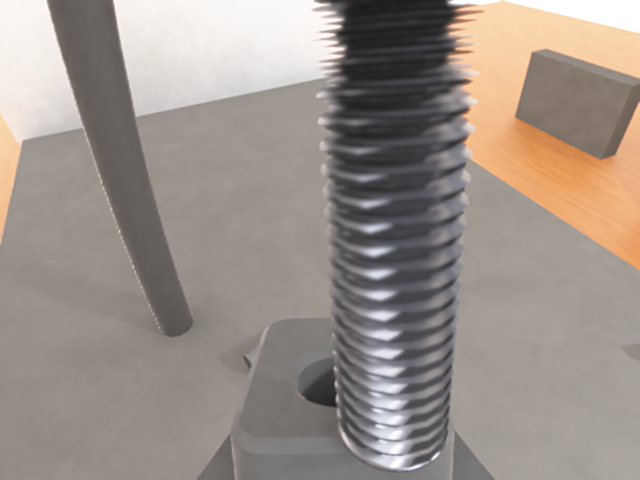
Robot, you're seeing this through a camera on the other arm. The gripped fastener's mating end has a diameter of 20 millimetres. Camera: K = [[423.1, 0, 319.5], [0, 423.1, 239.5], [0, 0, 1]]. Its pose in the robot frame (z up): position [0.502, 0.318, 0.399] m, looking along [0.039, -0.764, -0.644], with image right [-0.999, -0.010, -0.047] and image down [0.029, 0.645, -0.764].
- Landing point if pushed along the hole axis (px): [392, 434]
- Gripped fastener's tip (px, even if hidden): [392, 426]
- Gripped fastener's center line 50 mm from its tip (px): [394, 155]
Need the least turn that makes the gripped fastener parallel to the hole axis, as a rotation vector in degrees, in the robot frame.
[10, -1, -1]
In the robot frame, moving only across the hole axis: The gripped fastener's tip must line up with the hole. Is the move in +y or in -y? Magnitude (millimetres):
-y, 18.7 mm
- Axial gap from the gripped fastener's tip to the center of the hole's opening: 1.8 mm
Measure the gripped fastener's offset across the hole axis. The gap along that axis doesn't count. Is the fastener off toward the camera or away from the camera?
toward the camera
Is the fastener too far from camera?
No
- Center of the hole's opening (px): [342, 372]
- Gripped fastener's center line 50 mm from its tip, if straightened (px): [393, 146]
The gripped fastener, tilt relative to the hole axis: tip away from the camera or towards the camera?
Away
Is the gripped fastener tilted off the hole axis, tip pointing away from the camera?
Yes
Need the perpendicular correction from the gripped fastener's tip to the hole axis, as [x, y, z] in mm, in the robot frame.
[8.6, -18.7, -8.9]
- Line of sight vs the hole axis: 57.9°
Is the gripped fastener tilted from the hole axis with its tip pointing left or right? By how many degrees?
Right, 0.7°
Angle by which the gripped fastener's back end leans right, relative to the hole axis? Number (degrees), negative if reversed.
-0.7
